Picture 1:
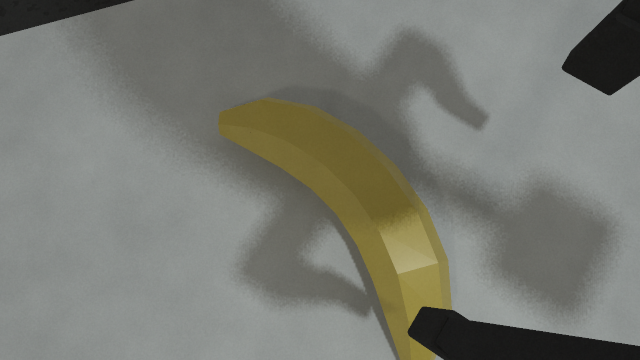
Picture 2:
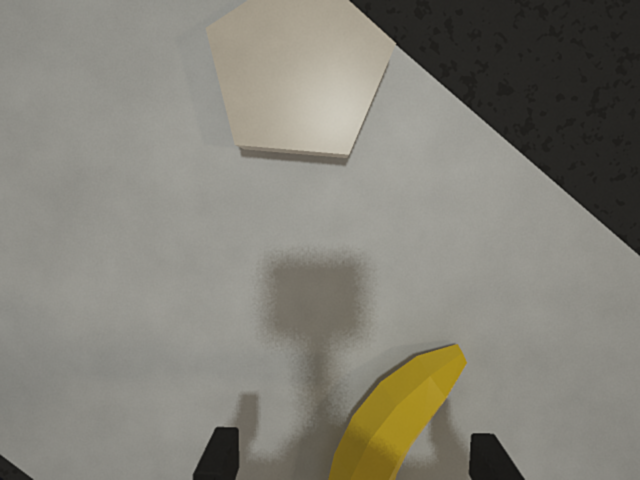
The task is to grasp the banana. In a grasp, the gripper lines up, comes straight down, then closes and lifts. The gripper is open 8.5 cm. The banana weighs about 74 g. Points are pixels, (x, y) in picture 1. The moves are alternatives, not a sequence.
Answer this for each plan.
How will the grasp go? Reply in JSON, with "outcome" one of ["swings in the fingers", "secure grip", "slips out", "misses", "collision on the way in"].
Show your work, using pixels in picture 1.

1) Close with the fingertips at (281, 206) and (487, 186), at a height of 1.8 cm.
Way in: clear.
The fingers overlap it by 1.1 cm from their tips.
They meet a corner or a slope.
That's too steep for friction to hold.
Answer: {"outcome": "slips out"}

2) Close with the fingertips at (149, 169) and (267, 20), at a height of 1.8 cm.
Way in: clear.
Between the pads: nothing. They close 0.7 cm short of it.
Answer: {"outcome": "misses"}
